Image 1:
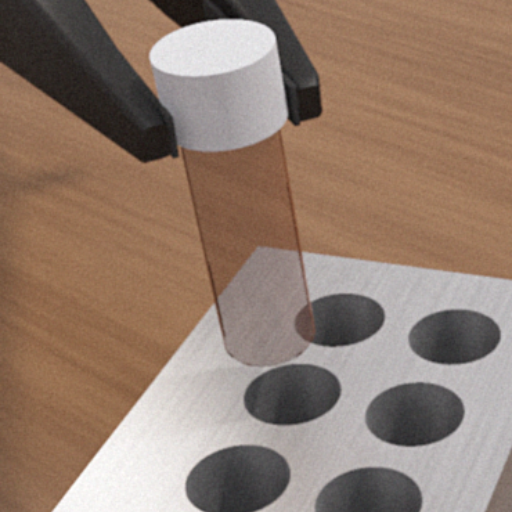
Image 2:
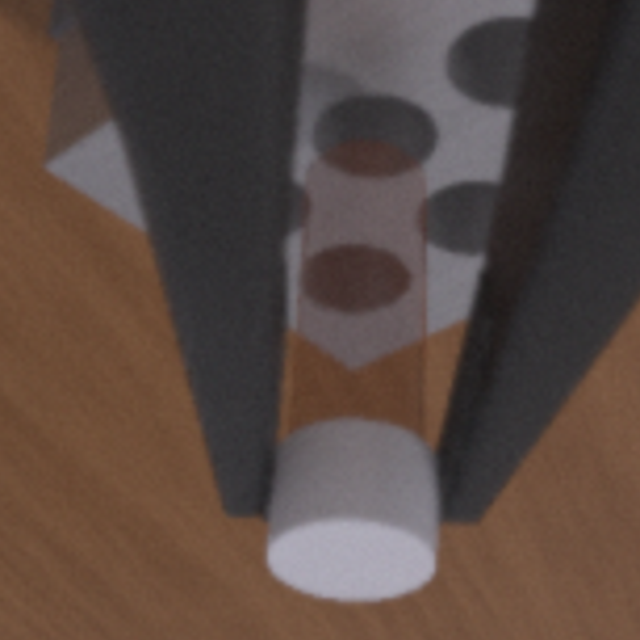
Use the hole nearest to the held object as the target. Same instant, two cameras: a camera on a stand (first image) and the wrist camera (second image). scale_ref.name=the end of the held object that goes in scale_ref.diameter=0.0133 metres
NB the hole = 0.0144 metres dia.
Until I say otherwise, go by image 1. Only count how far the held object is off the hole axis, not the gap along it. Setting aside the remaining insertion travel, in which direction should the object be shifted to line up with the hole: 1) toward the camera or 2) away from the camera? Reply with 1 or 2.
1
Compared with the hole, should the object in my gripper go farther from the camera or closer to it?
It should go closer to the camera.
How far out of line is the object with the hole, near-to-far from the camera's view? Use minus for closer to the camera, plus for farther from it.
+2 mm
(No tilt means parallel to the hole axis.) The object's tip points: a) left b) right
b
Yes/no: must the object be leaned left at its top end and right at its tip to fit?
no
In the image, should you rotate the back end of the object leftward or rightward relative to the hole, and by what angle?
Rightward, 2°
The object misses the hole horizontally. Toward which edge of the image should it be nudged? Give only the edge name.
right
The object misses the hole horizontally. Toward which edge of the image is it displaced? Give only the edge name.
left
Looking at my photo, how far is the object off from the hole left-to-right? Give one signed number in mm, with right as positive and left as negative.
-2 mm
